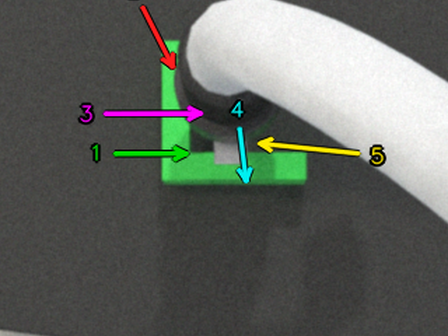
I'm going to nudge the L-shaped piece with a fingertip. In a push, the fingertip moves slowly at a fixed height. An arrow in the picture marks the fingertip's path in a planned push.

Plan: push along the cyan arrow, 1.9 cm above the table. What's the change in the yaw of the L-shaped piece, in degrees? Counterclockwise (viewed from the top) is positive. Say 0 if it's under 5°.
-12
